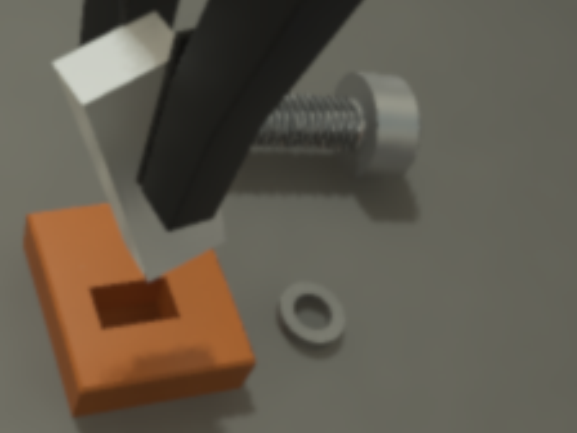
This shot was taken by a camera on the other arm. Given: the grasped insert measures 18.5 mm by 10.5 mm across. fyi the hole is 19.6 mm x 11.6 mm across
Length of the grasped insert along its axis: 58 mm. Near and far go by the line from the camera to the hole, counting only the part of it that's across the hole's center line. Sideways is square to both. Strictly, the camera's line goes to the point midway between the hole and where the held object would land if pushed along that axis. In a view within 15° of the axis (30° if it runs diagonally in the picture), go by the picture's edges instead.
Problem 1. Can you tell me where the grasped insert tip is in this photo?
(175, 242)
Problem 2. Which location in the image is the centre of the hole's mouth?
(134, 302)
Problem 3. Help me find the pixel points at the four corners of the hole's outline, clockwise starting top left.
(88, 287), (165, 276), (180, 317), (101, 329)
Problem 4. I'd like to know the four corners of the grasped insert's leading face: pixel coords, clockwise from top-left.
(124, 244), (201, 203), (226, 240), (148, 282)
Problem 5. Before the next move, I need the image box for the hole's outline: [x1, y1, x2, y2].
[88, 276, 180, 329]
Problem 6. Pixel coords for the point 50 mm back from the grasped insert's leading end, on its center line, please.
(130, 89)
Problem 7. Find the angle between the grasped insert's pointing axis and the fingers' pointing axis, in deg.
21°
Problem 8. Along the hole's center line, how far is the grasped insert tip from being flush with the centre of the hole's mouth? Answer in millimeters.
30 mm
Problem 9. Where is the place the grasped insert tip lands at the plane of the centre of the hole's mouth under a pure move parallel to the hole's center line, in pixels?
(147, 315)
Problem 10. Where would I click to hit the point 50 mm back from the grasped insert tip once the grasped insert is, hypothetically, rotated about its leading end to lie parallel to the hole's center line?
(237, 69)
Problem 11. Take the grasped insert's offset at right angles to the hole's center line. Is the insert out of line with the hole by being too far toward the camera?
Yes
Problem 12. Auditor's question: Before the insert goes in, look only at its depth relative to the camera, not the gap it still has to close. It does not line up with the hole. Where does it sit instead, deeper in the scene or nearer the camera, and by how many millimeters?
Nearer the camera, 2 mm
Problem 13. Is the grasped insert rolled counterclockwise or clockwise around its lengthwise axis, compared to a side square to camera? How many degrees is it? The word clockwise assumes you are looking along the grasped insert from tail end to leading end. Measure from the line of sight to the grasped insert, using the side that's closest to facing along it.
Counterclockwise, 16°
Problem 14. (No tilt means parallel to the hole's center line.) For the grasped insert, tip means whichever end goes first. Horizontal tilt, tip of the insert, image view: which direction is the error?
Right
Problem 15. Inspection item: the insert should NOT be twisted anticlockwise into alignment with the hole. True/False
True
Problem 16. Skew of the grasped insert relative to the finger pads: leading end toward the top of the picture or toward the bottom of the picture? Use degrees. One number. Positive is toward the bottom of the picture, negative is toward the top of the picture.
+4
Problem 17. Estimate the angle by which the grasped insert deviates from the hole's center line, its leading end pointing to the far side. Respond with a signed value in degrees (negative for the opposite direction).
+12
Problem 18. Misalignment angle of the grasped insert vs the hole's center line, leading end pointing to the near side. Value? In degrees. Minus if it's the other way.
-12
